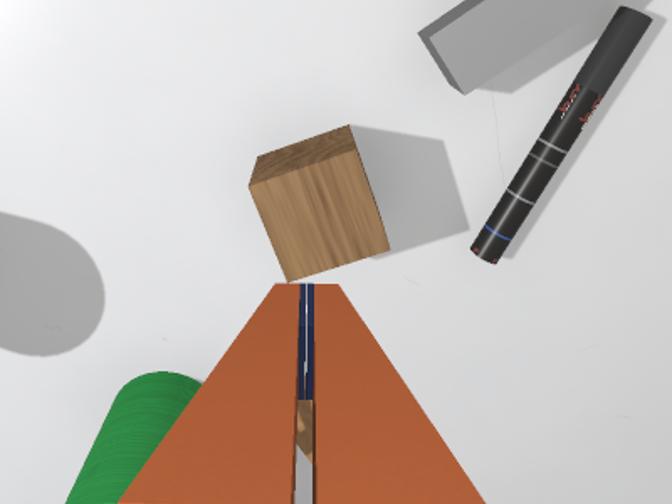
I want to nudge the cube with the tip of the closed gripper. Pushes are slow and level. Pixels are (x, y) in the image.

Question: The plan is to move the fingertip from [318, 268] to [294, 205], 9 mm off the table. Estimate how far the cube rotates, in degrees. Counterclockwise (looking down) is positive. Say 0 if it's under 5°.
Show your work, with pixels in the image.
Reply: In the image, it goes mostly up.
The center of mass is at [319, 199]. Projected to the push's height, it's at [319, 189].
The push's line passes left of the center of mass.
Pushing up, left of the center of mass, turns it clockwise.
Answer: -27
